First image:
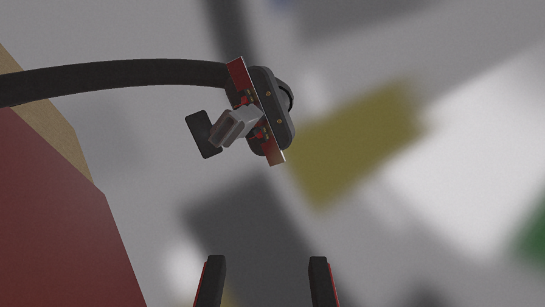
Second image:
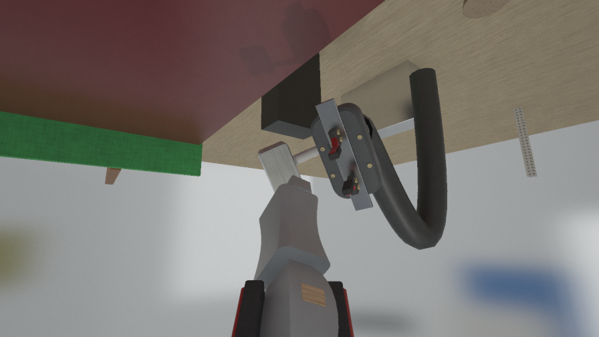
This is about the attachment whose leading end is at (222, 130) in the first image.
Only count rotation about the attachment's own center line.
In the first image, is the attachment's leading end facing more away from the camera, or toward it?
toward
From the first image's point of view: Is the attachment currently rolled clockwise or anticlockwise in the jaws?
anticlockwise
